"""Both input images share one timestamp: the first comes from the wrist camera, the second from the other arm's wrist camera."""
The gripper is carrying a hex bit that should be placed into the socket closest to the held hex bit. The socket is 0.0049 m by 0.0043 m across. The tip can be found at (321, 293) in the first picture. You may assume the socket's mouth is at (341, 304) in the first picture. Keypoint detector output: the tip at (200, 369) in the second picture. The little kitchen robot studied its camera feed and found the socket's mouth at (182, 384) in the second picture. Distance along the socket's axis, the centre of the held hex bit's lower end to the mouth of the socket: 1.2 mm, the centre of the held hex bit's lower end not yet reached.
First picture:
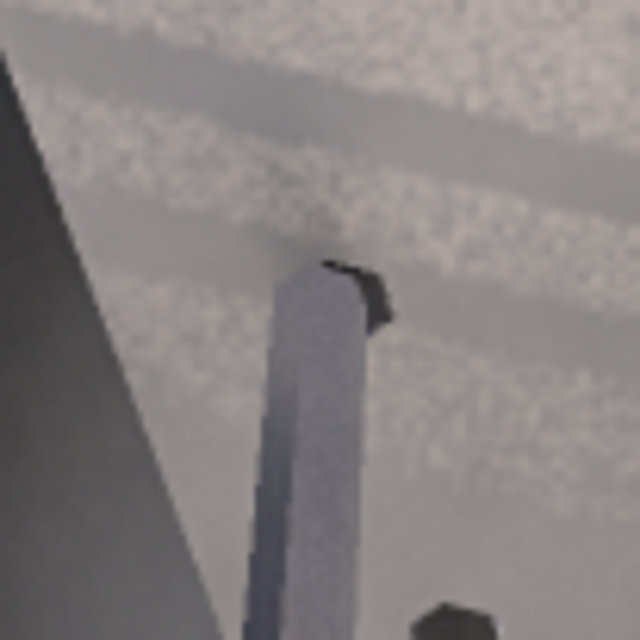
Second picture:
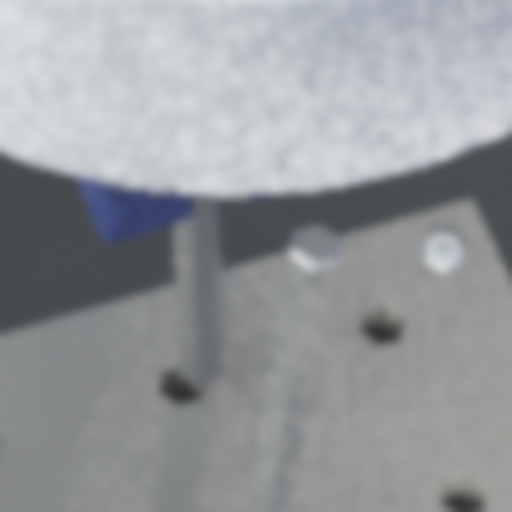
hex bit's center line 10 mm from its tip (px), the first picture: (307, 507)
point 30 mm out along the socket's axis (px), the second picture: (202, 220)
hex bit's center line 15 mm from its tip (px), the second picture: (198, 283)
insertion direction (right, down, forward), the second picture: [0.00, 0.45, 0.89]
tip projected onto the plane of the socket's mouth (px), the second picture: (200, 375)
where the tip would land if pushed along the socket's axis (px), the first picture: (321, 272)
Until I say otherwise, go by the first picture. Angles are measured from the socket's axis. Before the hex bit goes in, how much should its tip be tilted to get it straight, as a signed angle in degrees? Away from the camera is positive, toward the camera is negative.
+4°
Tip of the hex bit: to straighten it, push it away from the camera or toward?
Away
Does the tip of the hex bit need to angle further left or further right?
Further left
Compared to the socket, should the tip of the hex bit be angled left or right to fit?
Left.
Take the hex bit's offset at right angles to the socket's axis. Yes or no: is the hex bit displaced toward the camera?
Yes
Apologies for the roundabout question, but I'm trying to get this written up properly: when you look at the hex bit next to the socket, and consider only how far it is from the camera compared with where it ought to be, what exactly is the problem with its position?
It's too close to the camera
